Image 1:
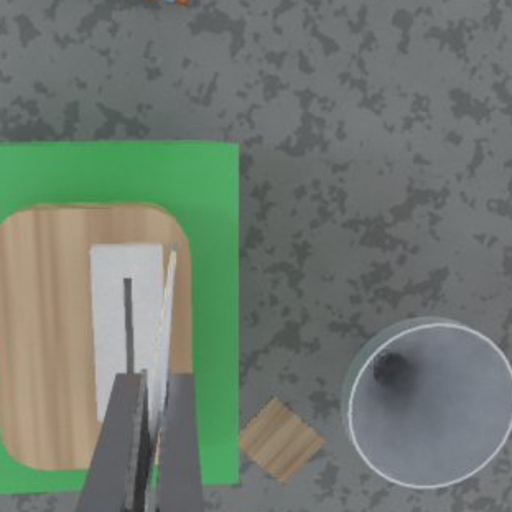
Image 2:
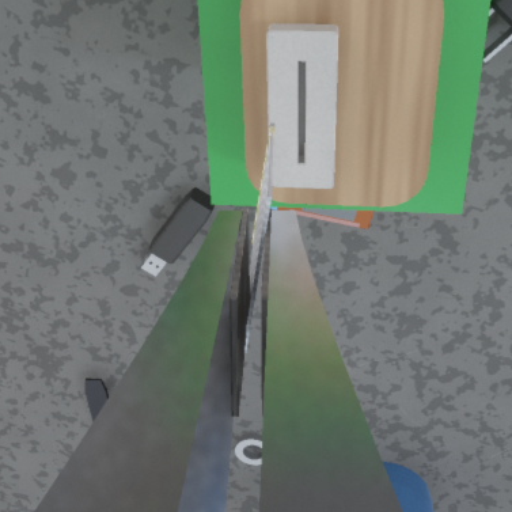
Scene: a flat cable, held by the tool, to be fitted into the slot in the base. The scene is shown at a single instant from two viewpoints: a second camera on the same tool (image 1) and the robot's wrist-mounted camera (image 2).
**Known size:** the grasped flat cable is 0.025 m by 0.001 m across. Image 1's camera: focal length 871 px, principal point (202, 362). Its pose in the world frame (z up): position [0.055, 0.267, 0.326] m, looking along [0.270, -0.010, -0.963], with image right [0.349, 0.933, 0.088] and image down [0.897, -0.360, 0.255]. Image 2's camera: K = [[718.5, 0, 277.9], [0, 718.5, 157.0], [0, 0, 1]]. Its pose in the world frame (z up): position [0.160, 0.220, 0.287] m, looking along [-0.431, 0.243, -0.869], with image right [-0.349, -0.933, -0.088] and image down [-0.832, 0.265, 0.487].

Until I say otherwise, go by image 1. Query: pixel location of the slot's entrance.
(129, 336)
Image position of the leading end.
(165, 299)
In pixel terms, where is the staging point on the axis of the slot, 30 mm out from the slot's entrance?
(130, 373)
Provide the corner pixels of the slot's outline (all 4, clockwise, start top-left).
(123, 278), (131, 278), (135, 392), (127, 392)
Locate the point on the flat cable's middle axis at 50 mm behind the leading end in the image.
(154, 442)
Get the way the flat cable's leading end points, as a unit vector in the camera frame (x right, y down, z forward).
[0.00, -0.50, 0.86]
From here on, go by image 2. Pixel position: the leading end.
(263, 177)
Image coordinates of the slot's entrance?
(301, 114)
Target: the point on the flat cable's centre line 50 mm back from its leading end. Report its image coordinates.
(257, 264)
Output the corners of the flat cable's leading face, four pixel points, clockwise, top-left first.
(270, 122), (274, 123), (257, 230), (253, 229)
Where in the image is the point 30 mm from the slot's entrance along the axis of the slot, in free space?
(292, 183)
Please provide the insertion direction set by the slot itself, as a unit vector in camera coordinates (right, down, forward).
[0.09, -0.49, 0.87]
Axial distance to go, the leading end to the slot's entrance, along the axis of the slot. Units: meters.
0.0115 m
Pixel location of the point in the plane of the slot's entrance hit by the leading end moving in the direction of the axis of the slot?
(269, 152)
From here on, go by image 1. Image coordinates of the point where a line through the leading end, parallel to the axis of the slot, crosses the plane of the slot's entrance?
(163, 290)
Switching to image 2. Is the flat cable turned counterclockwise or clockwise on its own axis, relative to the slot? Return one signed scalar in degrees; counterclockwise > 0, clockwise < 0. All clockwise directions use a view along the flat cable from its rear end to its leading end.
-9
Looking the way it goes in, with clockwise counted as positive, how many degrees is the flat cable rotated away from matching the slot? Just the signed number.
+9
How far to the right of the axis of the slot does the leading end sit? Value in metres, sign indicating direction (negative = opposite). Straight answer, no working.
-0.0059
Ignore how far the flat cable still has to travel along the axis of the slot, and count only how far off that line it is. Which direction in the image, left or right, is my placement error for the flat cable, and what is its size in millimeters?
Left, 5.9 mm
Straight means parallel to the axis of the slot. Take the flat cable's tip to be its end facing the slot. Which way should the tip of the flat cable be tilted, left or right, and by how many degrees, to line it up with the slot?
Right, 3 degrees
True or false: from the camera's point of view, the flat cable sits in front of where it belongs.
False
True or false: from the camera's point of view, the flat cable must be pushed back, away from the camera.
False
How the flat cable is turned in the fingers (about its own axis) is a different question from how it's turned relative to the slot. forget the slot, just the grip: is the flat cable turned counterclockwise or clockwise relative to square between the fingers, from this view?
clockwise
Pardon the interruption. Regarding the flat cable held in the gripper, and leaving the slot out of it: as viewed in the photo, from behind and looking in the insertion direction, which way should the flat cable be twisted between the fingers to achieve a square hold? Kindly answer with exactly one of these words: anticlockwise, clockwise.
anticlockwise
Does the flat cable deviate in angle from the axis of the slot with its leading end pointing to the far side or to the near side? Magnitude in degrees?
far side, 16 degrees
